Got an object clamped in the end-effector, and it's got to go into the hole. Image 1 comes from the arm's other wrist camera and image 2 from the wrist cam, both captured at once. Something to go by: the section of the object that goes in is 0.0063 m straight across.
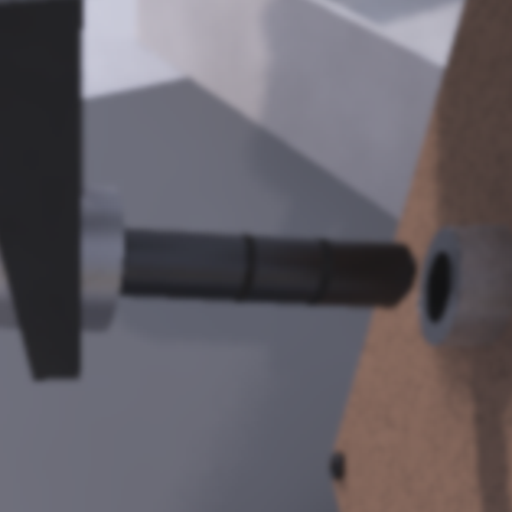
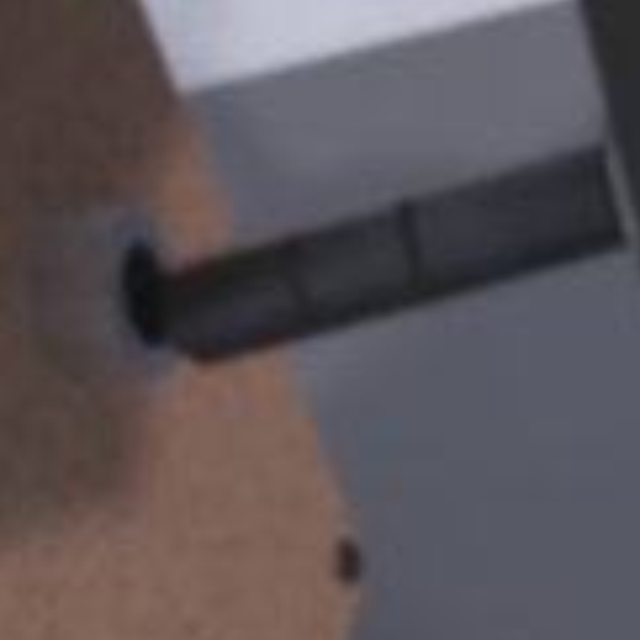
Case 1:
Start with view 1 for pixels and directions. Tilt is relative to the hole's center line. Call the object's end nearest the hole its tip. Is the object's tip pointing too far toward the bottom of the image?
Yes
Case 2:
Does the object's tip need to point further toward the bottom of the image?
No
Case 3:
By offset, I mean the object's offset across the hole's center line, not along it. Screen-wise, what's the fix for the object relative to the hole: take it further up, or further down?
Take it further down on the screen.
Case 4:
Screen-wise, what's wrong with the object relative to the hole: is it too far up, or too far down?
It's too far up on the screen.
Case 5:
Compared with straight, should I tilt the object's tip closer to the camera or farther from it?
Closer to the camera.
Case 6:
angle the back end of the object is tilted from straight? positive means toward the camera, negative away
+11°
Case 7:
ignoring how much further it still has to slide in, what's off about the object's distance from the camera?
it's too far
